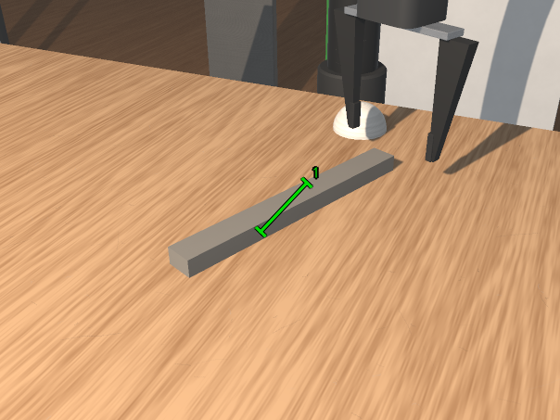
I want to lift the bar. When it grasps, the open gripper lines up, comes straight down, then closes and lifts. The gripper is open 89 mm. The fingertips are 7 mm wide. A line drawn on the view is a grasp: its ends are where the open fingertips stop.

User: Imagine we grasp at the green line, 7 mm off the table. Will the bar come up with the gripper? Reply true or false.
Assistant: false
